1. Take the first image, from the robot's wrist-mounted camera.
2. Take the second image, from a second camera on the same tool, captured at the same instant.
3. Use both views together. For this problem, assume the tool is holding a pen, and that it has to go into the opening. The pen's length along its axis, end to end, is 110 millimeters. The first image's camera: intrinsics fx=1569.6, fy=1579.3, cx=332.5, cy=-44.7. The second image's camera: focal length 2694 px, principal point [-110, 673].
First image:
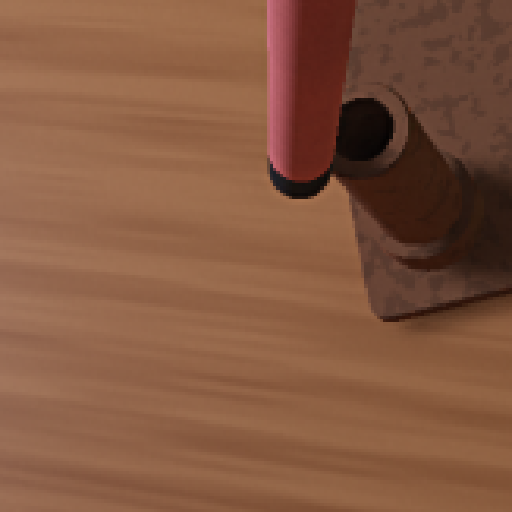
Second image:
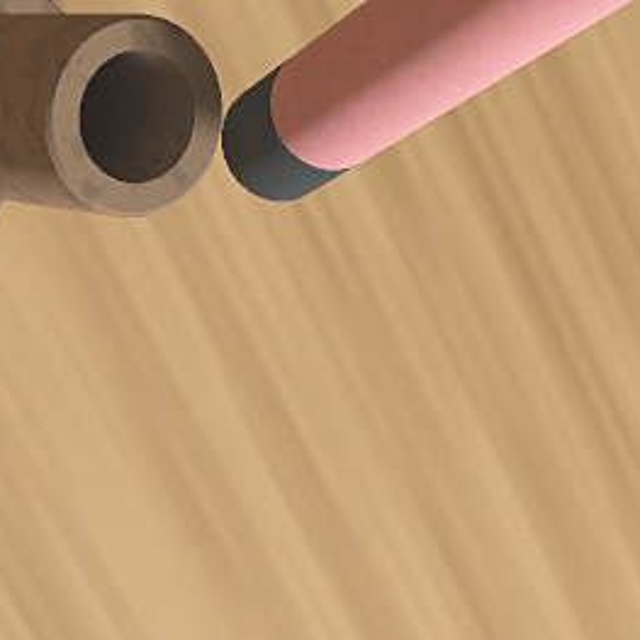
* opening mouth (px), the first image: [361, 129]
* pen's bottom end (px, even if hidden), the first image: [300, 170]
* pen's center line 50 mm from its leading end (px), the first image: [308, 54]
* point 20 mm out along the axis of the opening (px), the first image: [321, 78]
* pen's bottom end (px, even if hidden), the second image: [273, 145]
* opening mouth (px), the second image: [137, 116]
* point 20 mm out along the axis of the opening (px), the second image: [278, 127]
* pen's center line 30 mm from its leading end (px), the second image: [445, 29]
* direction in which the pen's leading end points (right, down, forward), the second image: [-0.22, 0.05, 0.98]
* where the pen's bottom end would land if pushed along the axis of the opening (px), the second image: [256, 143]
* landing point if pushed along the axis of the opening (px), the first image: [305, 175]

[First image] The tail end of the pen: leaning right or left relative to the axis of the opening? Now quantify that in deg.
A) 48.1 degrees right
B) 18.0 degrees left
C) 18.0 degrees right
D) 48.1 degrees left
C

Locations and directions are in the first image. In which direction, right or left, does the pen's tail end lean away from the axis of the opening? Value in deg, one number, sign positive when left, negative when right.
-18.0

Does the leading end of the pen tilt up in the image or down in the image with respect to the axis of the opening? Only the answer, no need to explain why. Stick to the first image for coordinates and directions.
up

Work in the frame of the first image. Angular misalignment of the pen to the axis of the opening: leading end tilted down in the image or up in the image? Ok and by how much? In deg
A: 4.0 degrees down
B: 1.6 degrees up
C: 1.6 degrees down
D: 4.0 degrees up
D

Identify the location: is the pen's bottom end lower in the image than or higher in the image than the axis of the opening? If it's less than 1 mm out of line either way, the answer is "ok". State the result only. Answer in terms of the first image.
lower

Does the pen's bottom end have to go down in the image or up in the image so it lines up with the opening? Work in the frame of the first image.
up

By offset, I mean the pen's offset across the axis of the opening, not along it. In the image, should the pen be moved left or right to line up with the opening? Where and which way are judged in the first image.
Right

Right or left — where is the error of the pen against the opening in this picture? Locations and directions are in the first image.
Left

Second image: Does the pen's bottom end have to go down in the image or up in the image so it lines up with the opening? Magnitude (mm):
up, 1 mm
